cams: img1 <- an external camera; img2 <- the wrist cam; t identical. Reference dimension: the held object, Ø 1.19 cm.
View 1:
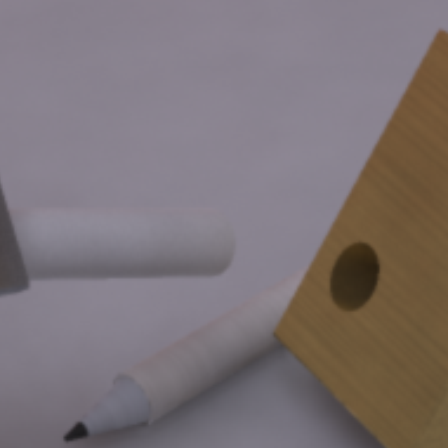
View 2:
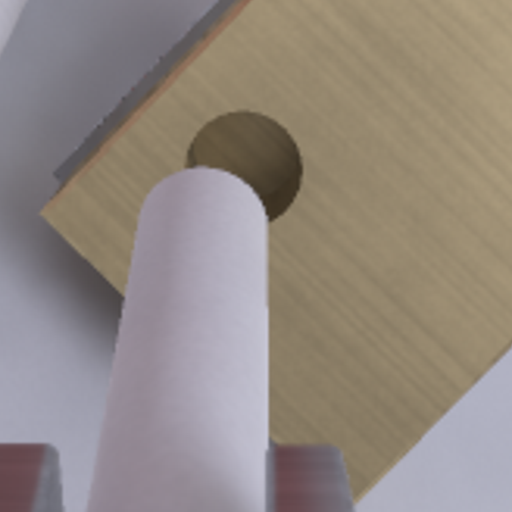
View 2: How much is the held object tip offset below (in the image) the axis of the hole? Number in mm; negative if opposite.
0.0

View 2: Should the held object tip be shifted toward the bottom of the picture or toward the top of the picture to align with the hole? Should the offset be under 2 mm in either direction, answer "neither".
neither

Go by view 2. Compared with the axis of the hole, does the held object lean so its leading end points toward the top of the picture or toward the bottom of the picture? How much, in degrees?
Up, 13.9°

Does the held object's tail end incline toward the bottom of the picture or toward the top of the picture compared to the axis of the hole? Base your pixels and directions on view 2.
Down
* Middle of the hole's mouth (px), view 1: (354, 276)
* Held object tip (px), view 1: (212, 242)
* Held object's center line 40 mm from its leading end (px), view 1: (32, 244)
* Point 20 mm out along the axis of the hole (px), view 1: (272, 252)
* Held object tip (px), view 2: (202, 227)
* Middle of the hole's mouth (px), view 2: (243, 169)
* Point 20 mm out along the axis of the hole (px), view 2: (238, 203)
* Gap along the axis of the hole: 31.6 mm
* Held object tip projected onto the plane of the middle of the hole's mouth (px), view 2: (216, 169)
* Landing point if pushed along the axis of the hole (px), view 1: (343, 281)

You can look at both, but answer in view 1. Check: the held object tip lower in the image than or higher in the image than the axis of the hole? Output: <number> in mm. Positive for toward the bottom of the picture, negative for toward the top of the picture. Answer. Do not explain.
1.3
